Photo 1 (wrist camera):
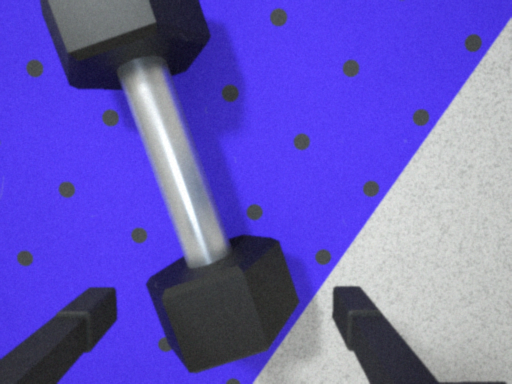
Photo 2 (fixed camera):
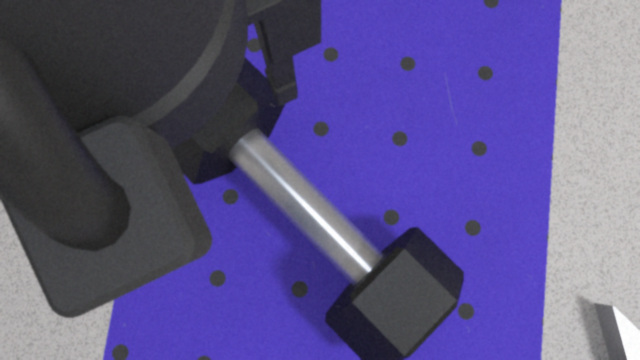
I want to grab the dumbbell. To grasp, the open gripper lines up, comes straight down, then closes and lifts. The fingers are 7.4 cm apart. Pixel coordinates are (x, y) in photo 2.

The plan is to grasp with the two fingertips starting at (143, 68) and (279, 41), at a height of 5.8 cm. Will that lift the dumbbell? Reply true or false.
false
